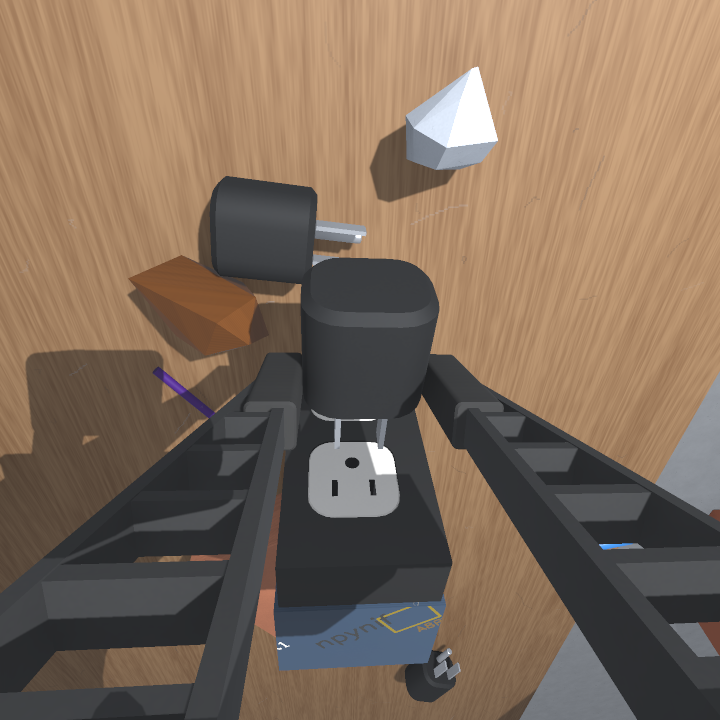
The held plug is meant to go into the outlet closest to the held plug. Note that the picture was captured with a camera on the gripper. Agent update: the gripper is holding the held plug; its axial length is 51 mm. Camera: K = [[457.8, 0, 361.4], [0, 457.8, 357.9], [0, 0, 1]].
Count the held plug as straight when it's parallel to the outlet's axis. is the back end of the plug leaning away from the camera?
no
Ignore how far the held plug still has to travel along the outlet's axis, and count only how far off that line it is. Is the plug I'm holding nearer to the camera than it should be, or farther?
It's nearer than it should be.
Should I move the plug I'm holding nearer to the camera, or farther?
I should move it farther.
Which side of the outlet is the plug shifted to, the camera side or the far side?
The camera side, 4.0 mm.
